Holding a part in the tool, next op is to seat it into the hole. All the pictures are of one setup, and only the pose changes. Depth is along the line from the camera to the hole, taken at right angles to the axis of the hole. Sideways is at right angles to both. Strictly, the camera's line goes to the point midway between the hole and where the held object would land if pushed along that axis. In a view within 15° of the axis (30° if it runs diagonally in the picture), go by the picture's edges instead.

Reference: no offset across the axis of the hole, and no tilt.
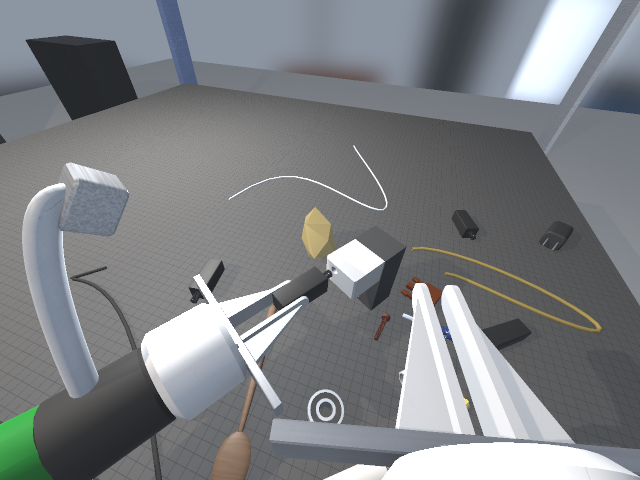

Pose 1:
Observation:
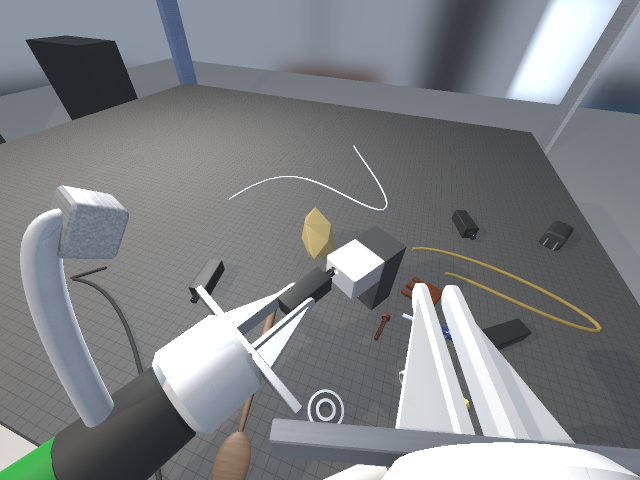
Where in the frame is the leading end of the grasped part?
[332, 271]
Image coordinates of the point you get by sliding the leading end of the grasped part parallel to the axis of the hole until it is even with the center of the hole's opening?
[334, 270]
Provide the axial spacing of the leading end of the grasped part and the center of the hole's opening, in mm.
2.7

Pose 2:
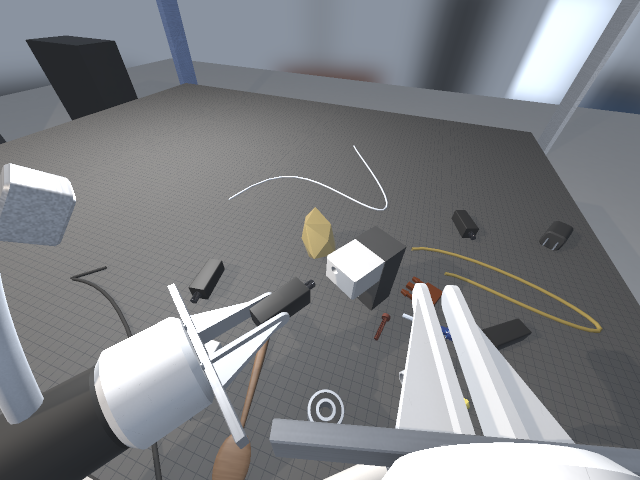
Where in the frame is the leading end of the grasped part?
[313, 282]
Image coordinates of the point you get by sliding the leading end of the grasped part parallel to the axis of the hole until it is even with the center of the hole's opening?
[336, 267]
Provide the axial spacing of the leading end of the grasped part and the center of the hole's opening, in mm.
28.8

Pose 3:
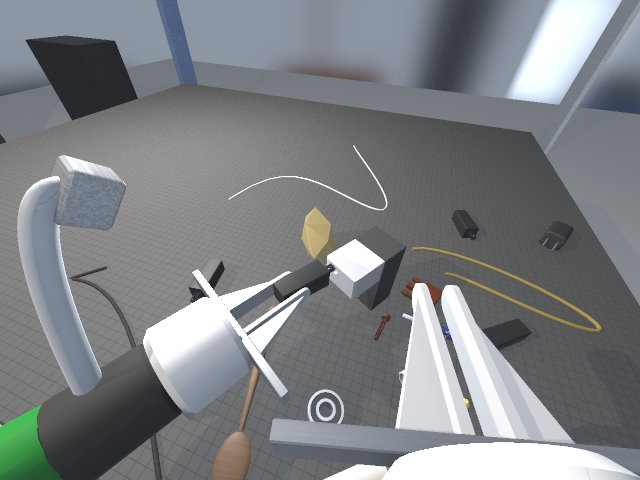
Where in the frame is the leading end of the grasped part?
[332, 267]
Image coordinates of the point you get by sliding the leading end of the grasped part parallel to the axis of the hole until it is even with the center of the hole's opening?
[333, 266]
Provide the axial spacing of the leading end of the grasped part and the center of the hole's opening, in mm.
1.9
